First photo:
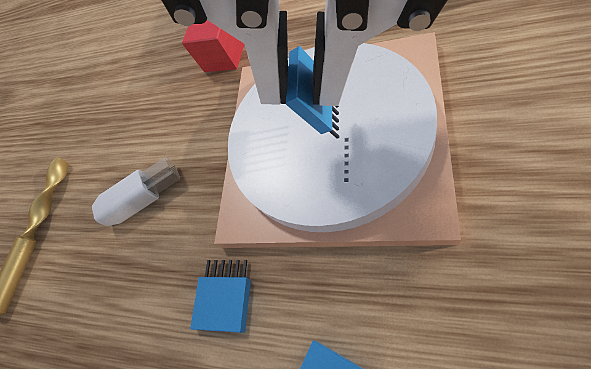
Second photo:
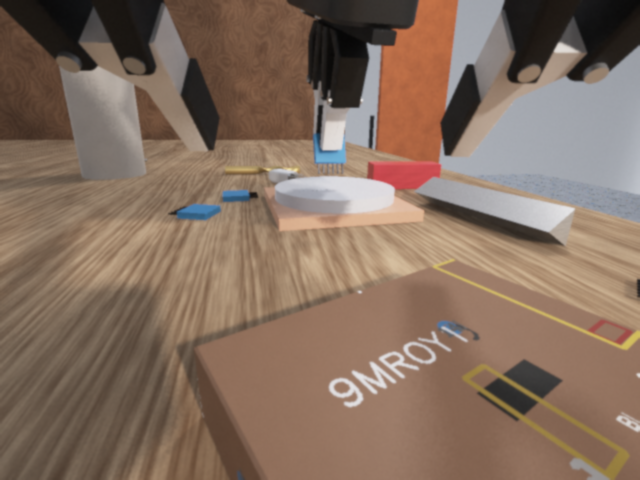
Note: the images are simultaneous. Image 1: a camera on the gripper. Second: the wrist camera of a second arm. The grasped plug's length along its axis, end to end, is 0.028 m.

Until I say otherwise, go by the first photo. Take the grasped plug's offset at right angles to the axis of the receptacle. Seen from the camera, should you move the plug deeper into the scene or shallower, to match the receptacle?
Shallower

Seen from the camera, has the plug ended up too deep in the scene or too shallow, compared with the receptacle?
Too deep

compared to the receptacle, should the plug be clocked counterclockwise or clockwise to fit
clockwise

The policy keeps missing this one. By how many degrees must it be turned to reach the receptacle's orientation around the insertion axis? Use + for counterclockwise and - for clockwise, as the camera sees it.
-2°

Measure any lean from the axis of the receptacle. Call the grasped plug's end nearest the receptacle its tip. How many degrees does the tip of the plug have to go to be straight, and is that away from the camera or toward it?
7°, away from the camera

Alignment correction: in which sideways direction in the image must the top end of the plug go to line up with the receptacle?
Right
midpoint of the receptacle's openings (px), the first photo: (346, 159)
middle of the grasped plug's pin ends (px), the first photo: (337, 117)
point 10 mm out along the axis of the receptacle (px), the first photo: (341, 146)
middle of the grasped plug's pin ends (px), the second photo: (330, 173)
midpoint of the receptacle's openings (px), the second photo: (314, 190)
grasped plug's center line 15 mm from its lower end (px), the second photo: (329, 152)
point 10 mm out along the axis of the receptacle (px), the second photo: (314, 175)
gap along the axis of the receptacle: 11 mm
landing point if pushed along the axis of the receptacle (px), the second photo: (330, 189)
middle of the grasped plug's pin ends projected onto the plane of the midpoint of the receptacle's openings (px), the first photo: (343, 132)
